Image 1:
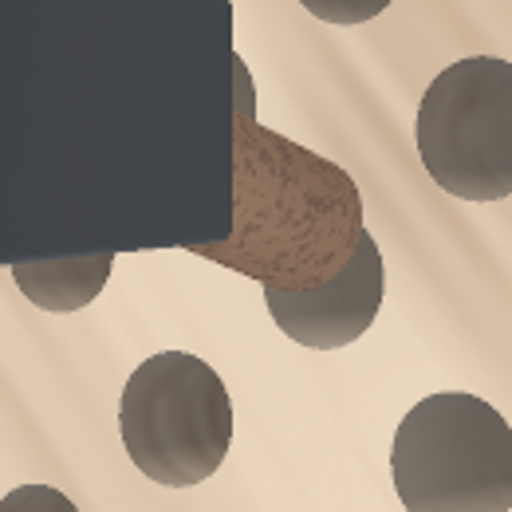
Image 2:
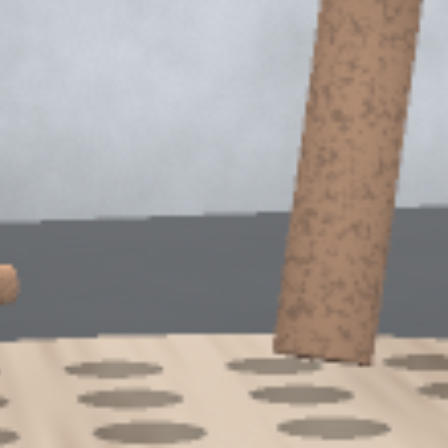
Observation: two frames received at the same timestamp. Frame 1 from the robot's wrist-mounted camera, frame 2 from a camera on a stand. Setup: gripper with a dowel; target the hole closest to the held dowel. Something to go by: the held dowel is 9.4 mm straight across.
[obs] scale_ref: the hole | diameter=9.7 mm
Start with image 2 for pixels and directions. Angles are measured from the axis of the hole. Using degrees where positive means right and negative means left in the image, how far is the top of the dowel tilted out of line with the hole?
7°
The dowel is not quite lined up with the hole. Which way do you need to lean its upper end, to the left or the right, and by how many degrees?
To the left, 7°
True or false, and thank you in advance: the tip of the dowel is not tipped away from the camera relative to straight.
True
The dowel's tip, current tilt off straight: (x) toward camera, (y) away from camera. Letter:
x
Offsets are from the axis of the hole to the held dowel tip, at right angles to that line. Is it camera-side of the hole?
No.
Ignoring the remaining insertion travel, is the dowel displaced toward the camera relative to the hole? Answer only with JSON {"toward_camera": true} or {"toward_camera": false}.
{"toward_camera": false}
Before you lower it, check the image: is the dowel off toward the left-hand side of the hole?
No
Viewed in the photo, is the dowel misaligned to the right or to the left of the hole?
Right
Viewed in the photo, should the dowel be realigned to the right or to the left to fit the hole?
Left
